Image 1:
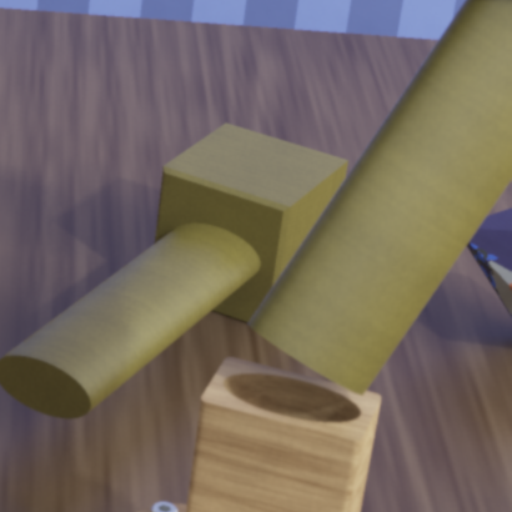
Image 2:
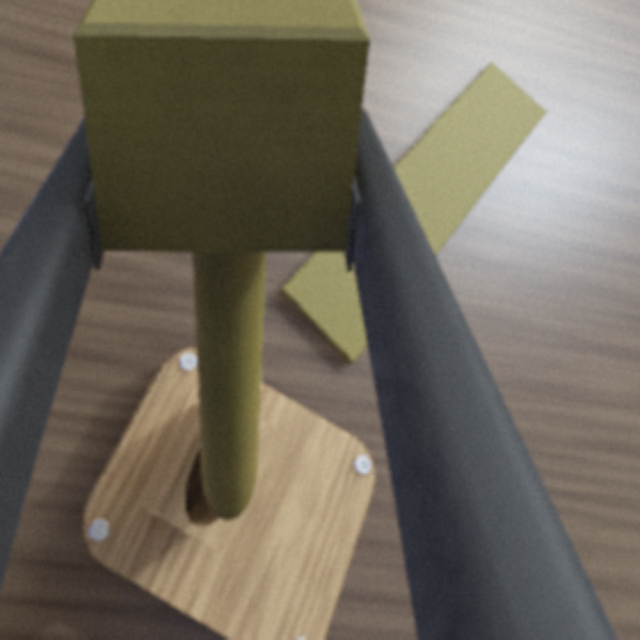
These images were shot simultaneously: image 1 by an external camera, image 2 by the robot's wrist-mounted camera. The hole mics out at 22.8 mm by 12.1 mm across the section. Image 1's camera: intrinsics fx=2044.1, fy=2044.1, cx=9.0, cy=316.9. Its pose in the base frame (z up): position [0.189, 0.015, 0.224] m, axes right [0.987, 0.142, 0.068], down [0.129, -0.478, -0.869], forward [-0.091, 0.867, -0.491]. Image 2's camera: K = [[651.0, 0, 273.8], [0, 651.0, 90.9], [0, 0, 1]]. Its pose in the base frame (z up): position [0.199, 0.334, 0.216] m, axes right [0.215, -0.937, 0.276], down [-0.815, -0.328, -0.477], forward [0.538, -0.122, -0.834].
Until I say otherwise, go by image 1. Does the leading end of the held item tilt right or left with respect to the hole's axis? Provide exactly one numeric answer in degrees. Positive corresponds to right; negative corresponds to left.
-24.6

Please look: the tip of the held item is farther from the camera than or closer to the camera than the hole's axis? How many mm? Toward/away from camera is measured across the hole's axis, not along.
0 mm

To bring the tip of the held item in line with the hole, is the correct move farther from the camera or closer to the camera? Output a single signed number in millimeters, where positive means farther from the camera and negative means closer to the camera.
0

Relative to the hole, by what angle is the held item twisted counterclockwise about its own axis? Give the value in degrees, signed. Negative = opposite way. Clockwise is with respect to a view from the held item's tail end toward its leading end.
23.0

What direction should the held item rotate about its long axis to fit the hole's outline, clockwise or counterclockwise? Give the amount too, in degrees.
23.0 deg clockwise

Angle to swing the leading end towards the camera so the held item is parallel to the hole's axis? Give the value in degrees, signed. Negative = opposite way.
-22.0

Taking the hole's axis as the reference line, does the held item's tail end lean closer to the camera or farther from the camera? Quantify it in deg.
22.0 deg farther
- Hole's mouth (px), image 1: x=291, y=397
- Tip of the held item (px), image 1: x=305, y=359
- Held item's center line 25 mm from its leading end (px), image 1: x=394, y=228
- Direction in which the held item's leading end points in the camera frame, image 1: [-0.53, 0.83, 0.18]
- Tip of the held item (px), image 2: x=230, y=463
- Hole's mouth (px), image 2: x=220, y=469
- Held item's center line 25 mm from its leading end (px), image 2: x=229, y=388
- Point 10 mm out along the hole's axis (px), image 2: x=230, y=469
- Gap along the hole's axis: 7 mm
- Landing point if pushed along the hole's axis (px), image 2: x=222, y=463
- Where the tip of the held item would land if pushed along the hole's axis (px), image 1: x=299, y=399

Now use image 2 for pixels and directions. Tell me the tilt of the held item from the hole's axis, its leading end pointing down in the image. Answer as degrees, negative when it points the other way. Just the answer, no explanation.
29.7

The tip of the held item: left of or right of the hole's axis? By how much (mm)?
1 mm right

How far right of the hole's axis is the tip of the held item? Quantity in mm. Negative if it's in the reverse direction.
1
